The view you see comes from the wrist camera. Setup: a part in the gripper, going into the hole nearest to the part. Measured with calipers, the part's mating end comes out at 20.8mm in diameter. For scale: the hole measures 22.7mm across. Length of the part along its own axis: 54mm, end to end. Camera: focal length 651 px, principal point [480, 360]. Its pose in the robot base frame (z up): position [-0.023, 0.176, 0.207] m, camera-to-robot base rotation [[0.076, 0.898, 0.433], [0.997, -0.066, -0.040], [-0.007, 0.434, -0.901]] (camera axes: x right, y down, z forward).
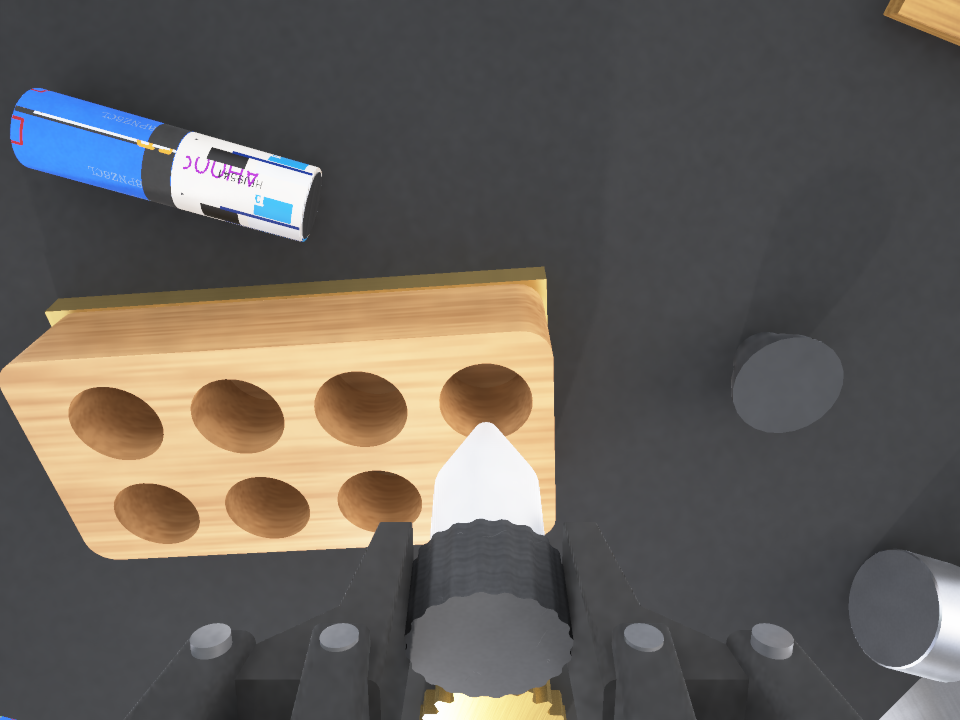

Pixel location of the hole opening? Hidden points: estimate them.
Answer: [485, 403]
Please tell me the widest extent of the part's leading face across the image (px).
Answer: 23
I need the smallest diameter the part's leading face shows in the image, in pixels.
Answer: 18
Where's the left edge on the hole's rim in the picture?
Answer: [439, 403]
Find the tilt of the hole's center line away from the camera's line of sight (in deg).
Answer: 35
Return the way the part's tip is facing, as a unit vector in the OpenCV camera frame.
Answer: [0.00, -0.52, 0.85]
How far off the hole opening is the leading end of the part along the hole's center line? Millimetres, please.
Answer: 13.7 mm
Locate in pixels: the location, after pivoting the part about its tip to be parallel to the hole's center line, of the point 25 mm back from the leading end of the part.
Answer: [487, 512]
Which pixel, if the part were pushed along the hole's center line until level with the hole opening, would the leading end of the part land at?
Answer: [485, 396]
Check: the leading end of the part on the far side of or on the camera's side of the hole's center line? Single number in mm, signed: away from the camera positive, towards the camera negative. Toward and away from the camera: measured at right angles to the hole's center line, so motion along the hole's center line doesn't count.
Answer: -2.0
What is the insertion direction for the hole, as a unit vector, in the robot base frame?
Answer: [-0.10, 0.00, -1.00]
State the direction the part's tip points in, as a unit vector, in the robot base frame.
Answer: [-0.10, 0.00, -1.00]
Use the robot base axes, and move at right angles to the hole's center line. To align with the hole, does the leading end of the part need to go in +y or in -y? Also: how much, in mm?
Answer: 0.1 mm -y
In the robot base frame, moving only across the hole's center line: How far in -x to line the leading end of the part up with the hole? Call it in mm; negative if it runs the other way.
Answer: -2.0
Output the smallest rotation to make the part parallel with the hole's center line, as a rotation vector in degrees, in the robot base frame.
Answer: [0, 0, 0]
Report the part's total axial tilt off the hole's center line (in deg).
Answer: 0
